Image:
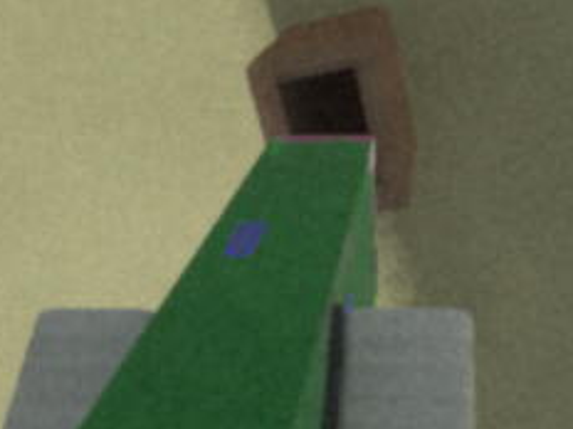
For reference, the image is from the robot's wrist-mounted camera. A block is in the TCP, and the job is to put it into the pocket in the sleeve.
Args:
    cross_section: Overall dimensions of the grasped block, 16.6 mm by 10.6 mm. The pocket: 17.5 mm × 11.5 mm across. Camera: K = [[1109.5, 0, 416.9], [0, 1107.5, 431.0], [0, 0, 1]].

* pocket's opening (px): (329, 137)
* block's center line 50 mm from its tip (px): (256, 413)
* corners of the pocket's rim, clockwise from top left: (275, 84), (353, 67), (381, 188), (306, 203)
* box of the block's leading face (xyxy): [280, 140, 372, 279]
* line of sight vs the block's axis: 17 degrees
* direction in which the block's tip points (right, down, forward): [0.02, -0.45, 0.89]
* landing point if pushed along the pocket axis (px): (357, 126)
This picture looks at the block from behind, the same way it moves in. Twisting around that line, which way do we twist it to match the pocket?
Counterclockwise.
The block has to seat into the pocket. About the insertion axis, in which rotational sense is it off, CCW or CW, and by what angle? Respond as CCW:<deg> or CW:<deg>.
CW:12
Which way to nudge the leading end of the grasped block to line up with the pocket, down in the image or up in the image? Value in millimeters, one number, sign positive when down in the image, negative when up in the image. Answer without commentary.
1.5
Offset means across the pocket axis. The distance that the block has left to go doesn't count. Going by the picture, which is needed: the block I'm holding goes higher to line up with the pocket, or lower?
lower
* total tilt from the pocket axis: 0 degrees
